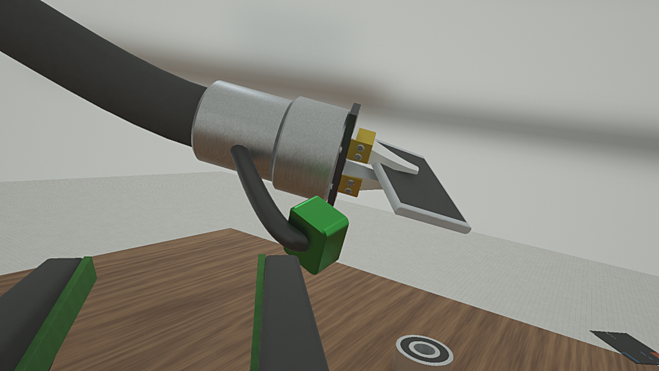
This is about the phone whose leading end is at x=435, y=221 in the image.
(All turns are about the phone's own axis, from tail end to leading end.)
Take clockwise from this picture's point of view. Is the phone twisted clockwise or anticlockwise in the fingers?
clockwise
